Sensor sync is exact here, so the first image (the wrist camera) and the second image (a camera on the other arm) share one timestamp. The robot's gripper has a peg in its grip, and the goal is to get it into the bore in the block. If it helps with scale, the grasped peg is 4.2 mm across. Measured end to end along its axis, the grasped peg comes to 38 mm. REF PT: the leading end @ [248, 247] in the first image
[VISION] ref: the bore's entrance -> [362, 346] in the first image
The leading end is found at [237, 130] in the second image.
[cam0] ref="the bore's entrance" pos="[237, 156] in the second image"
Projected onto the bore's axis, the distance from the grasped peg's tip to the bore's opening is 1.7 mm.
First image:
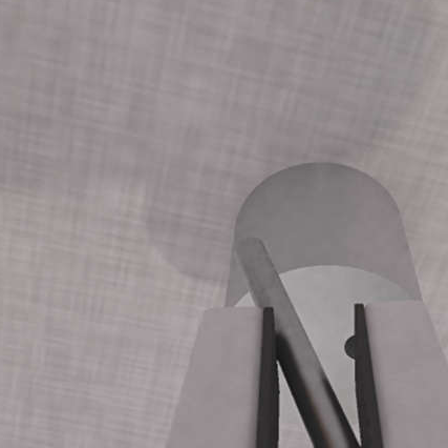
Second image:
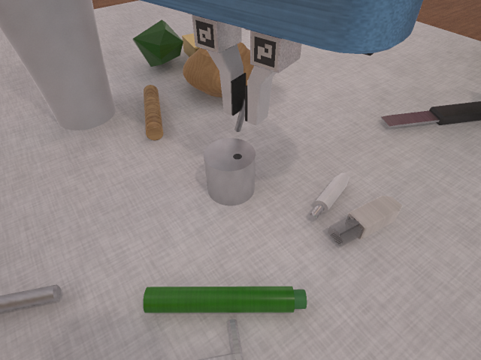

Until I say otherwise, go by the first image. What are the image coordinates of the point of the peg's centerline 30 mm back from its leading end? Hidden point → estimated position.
[326, 423]
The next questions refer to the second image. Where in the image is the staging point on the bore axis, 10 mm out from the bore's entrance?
[237, 143]
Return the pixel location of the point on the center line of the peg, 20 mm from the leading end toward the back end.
[243, 109]
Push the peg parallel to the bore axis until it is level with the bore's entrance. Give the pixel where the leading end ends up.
[237, 132]
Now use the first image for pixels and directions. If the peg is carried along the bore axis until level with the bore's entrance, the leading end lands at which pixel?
[248, 240]
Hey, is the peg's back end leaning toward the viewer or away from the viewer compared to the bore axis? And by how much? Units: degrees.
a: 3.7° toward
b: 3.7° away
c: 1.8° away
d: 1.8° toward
b
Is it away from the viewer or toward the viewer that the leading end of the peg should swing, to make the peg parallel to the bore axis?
Away
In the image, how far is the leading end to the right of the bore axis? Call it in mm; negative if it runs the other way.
-16
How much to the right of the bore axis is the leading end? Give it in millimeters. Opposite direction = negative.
-16
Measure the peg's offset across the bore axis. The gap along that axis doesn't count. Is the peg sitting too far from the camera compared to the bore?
No
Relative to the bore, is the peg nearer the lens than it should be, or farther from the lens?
Nearer
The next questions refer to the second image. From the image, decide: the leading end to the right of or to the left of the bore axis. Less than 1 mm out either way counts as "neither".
neither
